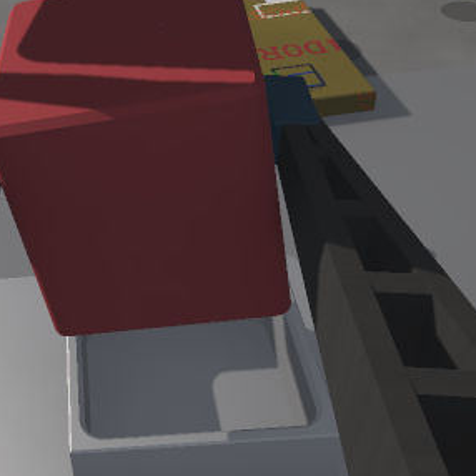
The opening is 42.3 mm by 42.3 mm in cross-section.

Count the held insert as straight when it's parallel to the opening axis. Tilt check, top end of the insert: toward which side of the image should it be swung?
Right
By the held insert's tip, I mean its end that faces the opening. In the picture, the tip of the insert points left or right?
right
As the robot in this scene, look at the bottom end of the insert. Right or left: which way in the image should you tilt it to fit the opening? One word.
left
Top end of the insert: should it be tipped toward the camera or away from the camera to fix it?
away
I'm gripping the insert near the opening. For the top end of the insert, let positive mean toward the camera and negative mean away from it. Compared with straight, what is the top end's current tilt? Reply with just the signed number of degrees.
2
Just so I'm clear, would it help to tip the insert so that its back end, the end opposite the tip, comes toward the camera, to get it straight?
No
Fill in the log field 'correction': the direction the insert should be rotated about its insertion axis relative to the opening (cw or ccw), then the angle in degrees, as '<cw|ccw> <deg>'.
ccw 5
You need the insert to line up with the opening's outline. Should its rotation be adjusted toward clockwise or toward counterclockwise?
It should be adjusted toward counterclockwise.
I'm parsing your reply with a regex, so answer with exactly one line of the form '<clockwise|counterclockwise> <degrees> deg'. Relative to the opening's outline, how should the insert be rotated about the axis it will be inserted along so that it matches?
counterclockwise 5 deg
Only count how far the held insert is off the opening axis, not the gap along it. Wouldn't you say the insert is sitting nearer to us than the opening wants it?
No
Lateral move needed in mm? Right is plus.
3.1 mm
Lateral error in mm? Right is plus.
-3.1 mm
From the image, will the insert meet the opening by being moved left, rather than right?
No
